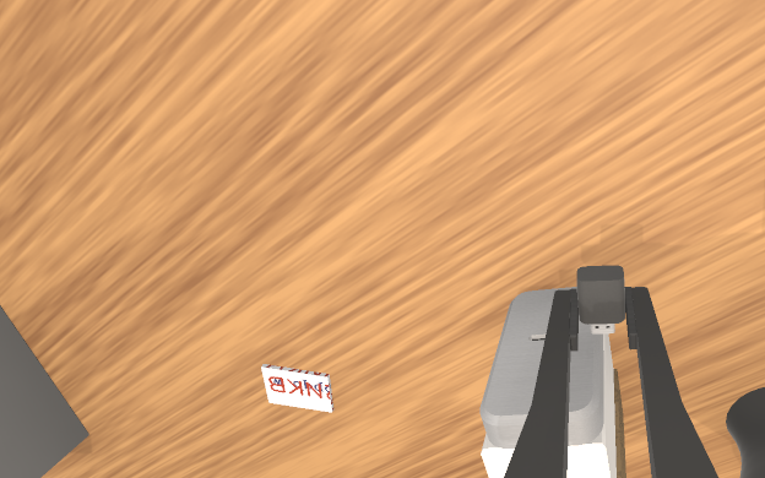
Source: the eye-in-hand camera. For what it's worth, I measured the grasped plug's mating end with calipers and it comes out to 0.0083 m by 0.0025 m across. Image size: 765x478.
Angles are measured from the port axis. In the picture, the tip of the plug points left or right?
left
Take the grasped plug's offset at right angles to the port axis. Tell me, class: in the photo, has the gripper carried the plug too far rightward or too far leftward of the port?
It has carried it too far rightward.
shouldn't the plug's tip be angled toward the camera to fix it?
yes
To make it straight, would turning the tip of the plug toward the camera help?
Yes
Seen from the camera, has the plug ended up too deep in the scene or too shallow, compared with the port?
Too shallow
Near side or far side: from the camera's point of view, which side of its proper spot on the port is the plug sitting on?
Near side
